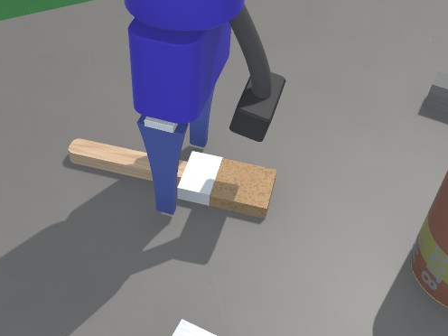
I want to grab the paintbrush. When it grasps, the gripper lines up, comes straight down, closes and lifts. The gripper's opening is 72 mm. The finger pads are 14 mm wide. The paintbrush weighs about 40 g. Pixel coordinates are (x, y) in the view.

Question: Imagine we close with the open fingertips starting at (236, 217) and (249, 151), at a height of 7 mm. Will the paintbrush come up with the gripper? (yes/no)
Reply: yes
